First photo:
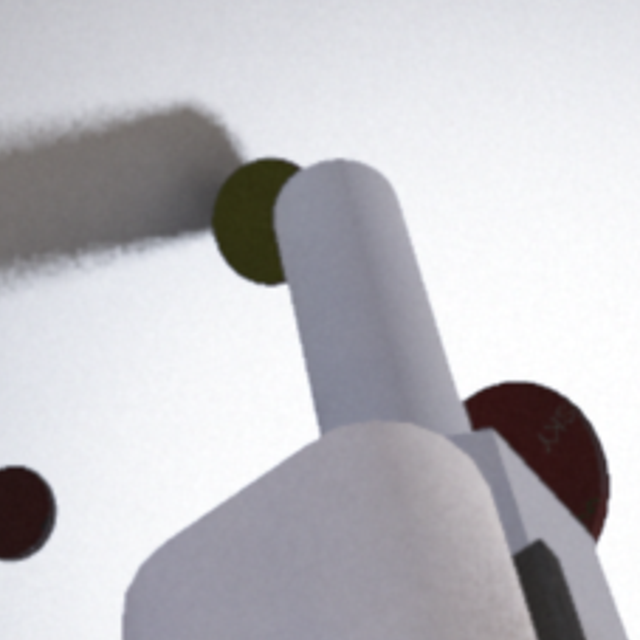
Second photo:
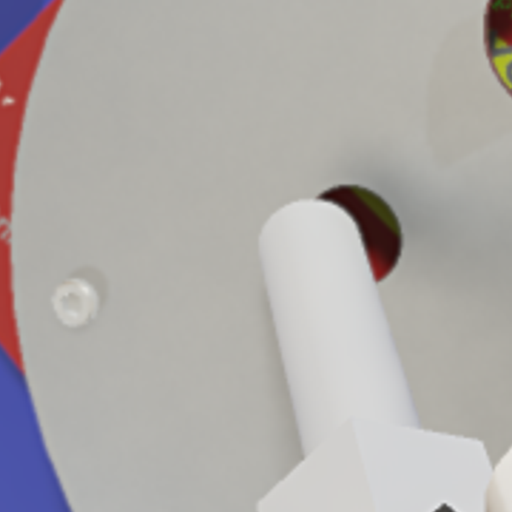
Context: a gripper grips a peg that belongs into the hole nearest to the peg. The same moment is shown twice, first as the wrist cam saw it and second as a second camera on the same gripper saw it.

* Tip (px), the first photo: [337, 215]
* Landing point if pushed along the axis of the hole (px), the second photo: [341, 224]
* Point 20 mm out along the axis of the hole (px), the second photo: [287, 280]
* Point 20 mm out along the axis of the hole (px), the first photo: [380, 238]

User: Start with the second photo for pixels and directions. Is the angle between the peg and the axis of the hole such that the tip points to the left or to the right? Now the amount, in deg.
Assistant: 25.2 deg left

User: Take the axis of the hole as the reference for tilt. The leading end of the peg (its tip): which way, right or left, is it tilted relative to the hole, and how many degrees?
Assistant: Left, 25.2°

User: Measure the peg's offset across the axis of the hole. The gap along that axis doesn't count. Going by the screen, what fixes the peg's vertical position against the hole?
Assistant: Bring it lower

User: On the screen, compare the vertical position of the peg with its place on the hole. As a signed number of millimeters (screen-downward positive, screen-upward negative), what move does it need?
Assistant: +1.1 mm
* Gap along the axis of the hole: 10.4 mm
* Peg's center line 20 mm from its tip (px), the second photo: [340, 360]

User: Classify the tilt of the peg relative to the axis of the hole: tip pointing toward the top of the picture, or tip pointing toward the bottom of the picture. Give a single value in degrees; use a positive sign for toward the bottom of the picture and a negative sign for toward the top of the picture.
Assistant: -15.8

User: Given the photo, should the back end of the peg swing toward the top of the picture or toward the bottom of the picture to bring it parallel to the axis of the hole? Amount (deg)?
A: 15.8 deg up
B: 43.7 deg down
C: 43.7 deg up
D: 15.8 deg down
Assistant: A
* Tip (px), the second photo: [309, 245]
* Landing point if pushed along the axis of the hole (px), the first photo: [282, 207]
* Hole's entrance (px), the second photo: [352, 236]
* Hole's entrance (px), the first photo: [271, 221]
